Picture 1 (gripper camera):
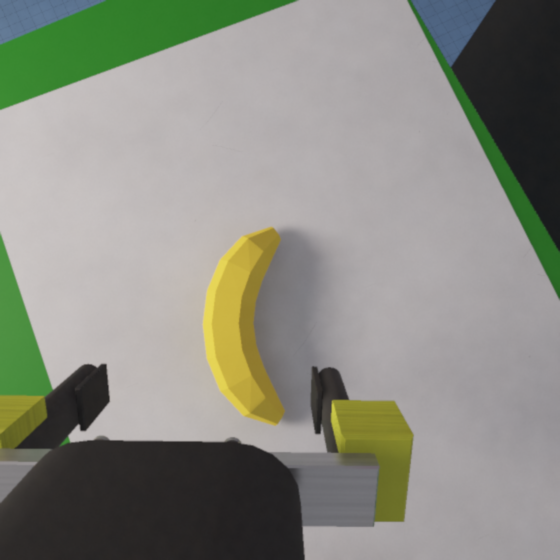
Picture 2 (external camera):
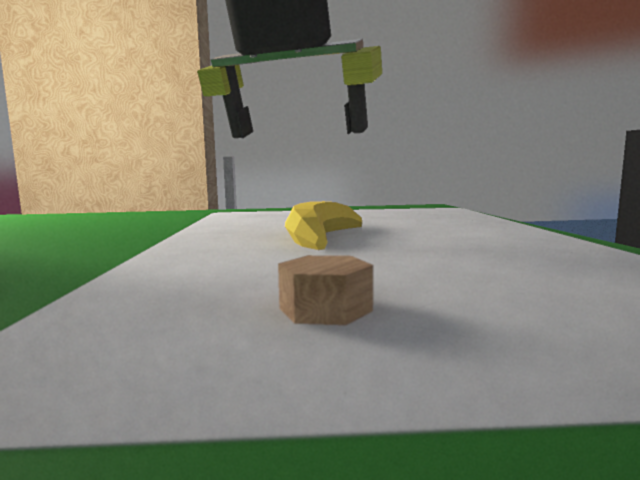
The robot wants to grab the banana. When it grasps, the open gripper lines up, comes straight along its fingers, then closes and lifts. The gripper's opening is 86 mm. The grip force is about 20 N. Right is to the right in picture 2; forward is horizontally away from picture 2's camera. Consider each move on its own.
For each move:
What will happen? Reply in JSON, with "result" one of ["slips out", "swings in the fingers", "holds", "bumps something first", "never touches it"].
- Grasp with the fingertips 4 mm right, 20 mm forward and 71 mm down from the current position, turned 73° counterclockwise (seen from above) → {"result": "bumps something first"}
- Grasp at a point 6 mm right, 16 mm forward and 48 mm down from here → {"result": "never touches it"}
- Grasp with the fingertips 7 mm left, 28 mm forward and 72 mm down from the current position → {"result": "holds"}
